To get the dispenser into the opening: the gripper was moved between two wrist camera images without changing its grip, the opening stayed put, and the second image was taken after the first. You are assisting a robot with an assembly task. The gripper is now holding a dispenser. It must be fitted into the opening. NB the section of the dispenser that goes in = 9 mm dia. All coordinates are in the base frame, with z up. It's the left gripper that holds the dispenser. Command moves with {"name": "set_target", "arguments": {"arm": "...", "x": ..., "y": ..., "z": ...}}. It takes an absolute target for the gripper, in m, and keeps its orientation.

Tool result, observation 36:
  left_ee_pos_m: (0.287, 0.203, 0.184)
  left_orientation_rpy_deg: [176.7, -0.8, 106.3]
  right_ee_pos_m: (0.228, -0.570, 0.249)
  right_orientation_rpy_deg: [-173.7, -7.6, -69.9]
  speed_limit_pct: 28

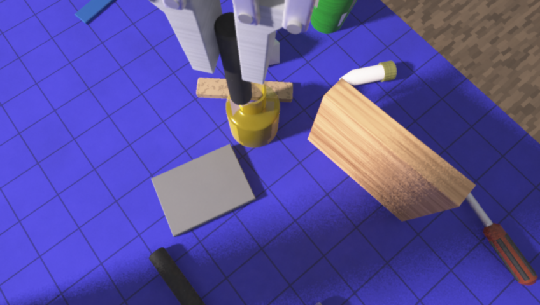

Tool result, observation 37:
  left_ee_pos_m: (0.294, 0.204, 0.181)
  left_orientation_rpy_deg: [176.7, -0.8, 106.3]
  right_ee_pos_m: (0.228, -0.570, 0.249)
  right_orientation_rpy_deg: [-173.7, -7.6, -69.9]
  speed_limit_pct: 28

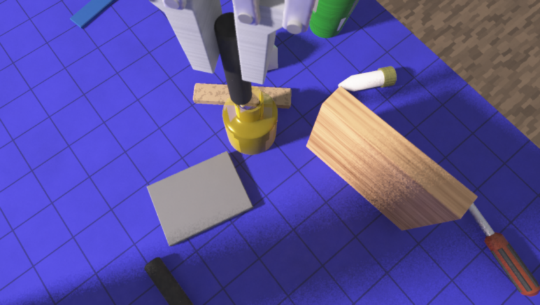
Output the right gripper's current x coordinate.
0.228 m
